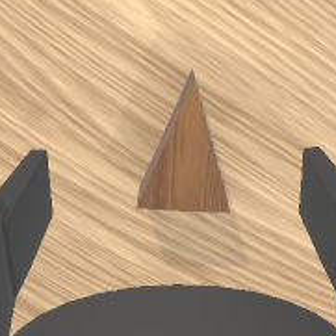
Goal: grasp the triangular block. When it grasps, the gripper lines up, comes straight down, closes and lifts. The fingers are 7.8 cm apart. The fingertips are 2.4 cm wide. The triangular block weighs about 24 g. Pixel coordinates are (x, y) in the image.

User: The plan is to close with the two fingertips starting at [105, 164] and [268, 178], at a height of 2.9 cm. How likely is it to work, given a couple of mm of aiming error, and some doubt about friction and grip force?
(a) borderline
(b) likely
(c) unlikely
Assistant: c
